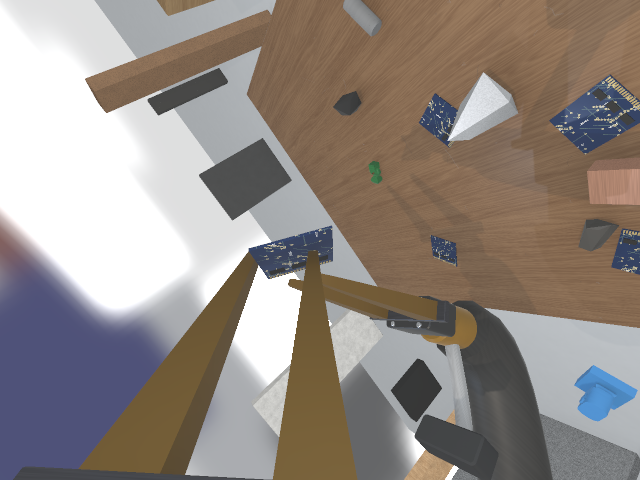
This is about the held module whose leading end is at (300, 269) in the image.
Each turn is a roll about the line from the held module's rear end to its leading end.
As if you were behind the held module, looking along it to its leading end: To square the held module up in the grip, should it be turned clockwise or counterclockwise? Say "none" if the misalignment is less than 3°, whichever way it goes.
Clockwise
